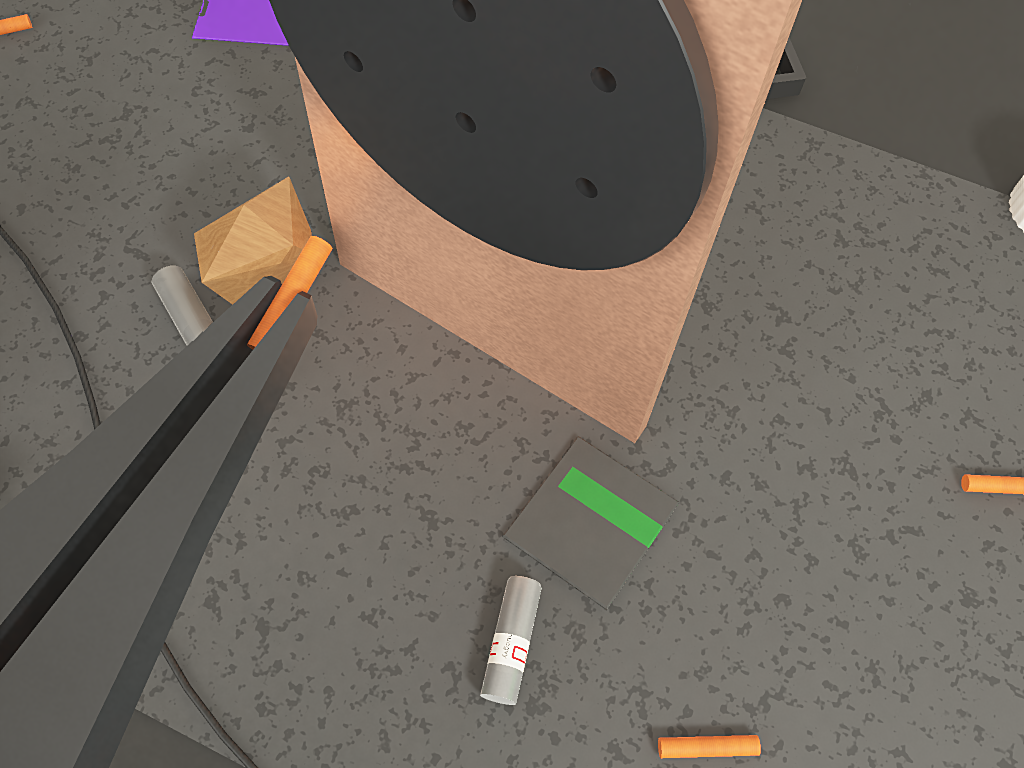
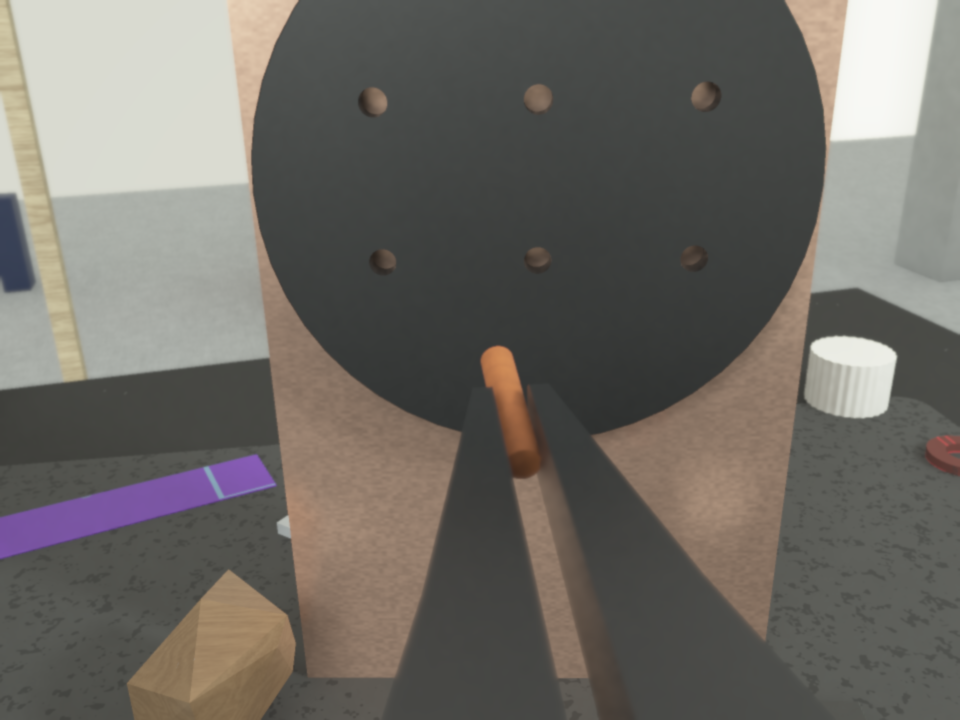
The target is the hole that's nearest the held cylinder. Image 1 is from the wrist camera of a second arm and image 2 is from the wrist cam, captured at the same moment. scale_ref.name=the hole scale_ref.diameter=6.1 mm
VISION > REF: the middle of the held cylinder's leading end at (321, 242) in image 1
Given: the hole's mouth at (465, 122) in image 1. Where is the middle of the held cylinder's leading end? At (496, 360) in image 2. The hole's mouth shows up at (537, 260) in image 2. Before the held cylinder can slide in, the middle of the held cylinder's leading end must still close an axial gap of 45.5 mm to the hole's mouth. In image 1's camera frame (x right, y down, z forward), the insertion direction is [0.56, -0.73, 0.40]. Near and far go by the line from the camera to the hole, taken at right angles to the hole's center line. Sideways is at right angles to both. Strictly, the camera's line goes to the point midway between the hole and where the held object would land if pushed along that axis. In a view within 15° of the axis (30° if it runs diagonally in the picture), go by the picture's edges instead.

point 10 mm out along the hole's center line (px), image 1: (441, 148)
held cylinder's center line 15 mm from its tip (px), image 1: (289, 297)
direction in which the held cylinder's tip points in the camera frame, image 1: [0.43, -0.86, 0.26]
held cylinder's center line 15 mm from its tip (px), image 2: (509, 409)
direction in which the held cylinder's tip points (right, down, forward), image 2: [-0.12, -0.54, 0.83]
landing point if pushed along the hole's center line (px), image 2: (498, 281)
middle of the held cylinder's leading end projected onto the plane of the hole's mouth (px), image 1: (437, 120)
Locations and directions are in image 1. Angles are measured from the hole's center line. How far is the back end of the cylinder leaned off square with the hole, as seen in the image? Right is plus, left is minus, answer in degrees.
12°
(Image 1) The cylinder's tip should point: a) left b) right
b
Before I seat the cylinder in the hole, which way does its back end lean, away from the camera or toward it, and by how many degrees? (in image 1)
Away from the camera, by 5 degrees.
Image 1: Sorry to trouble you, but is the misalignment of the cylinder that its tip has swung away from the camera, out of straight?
No
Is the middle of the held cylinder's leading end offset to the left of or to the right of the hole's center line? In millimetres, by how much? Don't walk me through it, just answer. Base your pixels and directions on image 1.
5.5 mm left
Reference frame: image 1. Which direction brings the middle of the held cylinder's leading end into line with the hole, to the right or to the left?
right
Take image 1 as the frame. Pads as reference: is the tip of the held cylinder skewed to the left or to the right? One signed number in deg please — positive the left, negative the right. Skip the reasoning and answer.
+2
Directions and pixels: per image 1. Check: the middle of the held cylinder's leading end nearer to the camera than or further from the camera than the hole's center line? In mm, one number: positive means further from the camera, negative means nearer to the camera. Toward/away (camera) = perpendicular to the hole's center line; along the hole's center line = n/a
+8.3
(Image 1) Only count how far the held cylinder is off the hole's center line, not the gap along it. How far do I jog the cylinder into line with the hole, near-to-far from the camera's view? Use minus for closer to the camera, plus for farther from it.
-8.3 mm
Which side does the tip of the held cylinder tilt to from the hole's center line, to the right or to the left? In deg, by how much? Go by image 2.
8 degrees left
